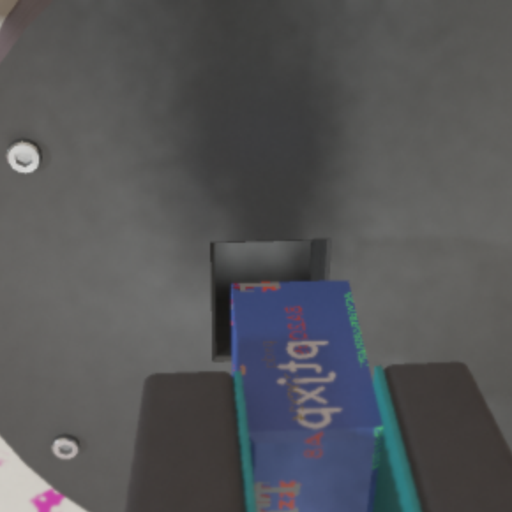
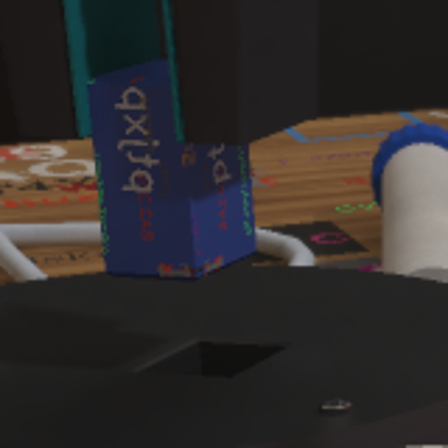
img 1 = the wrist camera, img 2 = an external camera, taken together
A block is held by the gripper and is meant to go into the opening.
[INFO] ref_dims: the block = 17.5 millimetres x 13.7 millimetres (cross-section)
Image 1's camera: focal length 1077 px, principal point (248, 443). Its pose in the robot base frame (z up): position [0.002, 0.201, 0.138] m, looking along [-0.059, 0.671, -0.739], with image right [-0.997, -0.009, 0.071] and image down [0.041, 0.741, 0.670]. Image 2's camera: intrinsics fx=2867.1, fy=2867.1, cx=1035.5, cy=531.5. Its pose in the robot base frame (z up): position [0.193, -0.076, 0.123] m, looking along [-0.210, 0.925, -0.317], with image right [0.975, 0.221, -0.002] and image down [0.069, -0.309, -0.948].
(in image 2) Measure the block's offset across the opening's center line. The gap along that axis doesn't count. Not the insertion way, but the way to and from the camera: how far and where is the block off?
3.6 mm too close to the camera
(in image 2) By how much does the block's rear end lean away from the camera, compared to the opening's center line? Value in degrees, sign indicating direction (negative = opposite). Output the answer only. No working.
0
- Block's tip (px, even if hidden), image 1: (287, 337)
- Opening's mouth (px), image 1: (269, 302)
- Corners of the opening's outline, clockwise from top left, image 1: (214, 245), (327, 242), (320, 355), (216, 359)
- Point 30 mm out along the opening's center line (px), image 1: (292, 452)
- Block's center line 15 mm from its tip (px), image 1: (299, 418)
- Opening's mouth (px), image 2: (213, 356)
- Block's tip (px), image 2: (182, 266)
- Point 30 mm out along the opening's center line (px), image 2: (193, 148)
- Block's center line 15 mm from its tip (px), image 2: (173, 160)
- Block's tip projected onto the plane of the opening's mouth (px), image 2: (192, 364)
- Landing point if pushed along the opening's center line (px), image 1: (276, 274)
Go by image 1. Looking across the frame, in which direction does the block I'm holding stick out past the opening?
To the right.
